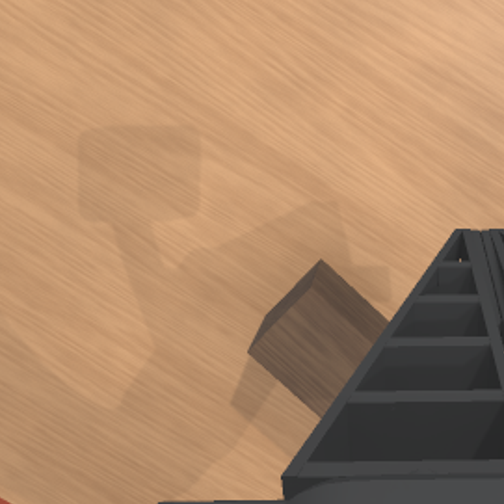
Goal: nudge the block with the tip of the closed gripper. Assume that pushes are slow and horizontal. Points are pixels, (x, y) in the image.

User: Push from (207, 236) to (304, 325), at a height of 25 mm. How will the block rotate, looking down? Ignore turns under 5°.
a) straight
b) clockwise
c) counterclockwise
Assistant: a
